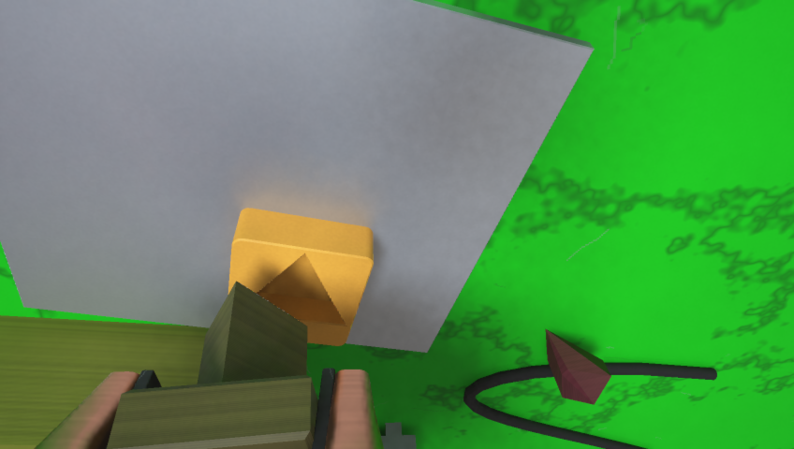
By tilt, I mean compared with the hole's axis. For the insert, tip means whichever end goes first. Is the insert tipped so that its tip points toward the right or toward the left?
Its tip points toward the left.
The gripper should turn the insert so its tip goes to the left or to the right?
So the tip goes to the right.
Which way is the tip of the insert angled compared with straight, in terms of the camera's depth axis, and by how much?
Toward the camera, 5°
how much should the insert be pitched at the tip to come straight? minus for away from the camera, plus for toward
-5°
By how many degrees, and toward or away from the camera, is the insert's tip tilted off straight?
5 degrees, toward the camera.
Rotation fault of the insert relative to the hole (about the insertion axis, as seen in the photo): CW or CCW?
CCW
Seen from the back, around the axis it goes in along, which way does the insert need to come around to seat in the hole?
Clockwise
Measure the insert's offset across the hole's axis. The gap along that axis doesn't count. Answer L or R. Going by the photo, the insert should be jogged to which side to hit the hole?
R
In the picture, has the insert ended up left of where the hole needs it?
Yes
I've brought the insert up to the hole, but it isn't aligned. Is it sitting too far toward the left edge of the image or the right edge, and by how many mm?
The left edge, 9.7 mm
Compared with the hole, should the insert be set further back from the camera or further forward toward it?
Further back
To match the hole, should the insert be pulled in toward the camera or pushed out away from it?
Pushed out
